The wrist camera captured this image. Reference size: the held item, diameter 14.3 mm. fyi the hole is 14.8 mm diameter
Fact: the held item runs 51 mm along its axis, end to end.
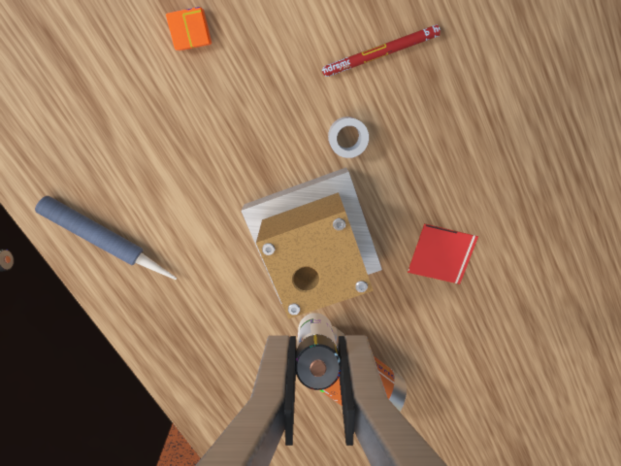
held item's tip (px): [315, 329]
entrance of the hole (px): [306, 279]
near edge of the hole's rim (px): [305, 267]
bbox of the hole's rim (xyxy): [293, 267, 319, 291]
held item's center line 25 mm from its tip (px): [316, 345]
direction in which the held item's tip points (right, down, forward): [0.00, 0.01, 1.00]
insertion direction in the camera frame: [-0.02, -0.31, 0.95]
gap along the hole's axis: 63 mm
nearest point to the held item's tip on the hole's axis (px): [308, 343]
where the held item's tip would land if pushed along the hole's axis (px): [311, 268]
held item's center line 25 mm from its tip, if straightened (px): [317, 366]

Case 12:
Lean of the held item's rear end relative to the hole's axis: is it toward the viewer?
yes

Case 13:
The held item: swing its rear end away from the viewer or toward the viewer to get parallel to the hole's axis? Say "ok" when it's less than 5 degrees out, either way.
away

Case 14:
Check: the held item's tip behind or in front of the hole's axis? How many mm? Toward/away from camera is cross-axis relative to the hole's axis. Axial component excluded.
7 mm in front

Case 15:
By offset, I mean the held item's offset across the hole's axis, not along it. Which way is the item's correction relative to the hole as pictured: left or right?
Left

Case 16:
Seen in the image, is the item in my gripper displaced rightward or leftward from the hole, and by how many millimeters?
Rightward, 3 mm
